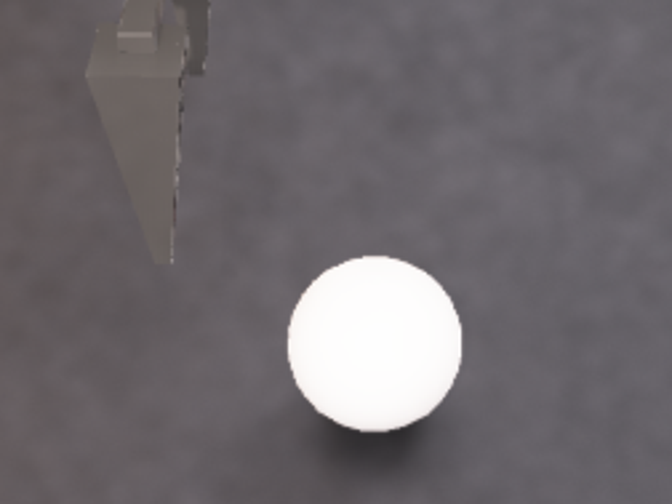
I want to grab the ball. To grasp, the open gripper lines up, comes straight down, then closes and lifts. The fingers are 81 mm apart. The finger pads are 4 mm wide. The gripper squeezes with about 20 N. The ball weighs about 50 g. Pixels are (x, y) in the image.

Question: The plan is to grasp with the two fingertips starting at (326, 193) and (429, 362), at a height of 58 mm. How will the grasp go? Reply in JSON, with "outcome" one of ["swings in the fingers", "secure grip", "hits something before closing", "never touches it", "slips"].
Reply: {"outcome": "never touches it"}
